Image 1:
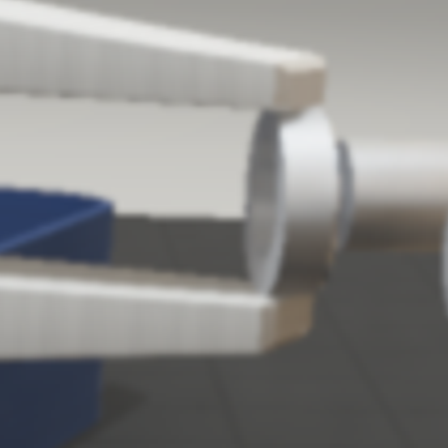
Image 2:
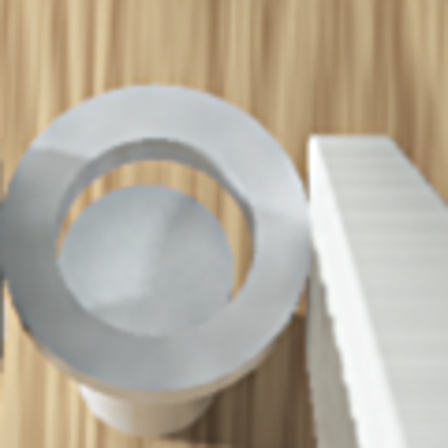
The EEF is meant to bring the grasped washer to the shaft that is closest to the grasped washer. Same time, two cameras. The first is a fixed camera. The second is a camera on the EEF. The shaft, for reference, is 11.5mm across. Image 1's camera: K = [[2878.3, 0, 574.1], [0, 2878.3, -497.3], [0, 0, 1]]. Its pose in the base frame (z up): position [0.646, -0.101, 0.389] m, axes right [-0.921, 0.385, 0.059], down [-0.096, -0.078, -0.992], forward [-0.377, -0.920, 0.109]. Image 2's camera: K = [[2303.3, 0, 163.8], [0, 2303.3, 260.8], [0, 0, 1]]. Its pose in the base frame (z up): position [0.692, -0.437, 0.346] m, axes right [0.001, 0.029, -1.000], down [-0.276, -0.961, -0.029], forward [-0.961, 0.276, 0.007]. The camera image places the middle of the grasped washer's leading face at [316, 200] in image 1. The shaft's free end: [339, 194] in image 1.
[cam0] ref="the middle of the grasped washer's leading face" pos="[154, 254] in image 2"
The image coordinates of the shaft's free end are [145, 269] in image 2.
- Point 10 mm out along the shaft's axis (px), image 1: [246, 193]
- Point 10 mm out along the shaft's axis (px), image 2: [144, 232]
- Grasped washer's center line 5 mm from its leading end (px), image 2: [155, 237]
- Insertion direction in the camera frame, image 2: [0.00, 0.23, 0.97]
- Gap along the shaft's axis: 2.6 mm
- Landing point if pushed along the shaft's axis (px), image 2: [154, 263]
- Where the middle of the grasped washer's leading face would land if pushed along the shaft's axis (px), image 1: [339, 200]
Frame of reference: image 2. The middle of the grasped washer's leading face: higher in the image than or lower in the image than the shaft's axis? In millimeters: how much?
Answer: Higher, 0.4 mm
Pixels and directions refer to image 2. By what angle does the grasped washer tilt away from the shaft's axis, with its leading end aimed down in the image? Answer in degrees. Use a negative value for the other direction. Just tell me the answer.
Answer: -1.3
